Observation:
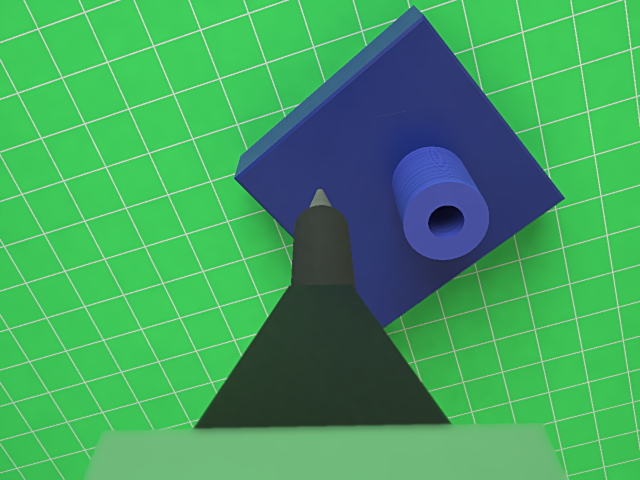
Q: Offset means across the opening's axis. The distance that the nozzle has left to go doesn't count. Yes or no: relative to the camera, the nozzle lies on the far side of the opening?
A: No

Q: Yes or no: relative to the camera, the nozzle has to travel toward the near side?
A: No

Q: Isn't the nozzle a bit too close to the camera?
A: Yes

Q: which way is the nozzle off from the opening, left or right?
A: left
